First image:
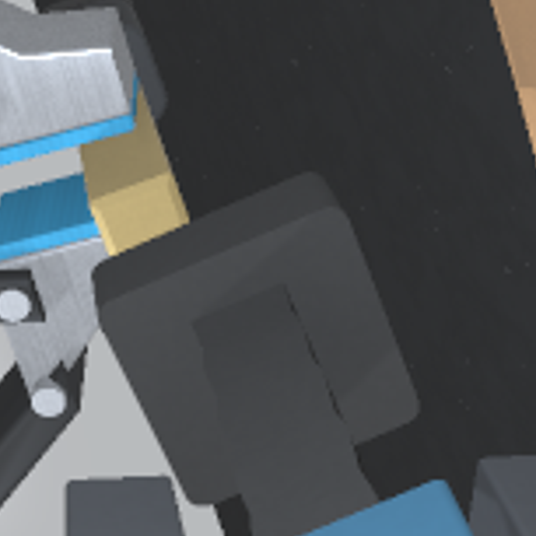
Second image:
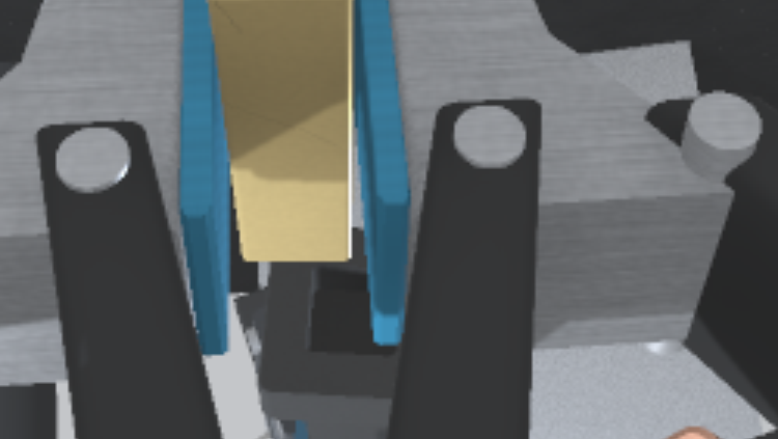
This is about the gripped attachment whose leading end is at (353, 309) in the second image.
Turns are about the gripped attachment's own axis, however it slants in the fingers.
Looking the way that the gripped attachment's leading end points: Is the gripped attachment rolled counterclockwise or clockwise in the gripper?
Counterclockwise
